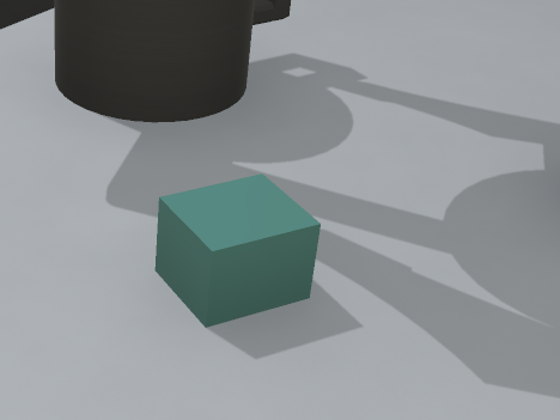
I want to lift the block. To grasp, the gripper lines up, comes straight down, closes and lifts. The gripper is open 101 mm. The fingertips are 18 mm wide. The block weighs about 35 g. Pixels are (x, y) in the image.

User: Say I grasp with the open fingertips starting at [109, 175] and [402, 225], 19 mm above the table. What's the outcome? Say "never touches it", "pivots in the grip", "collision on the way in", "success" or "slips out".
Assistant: slips out
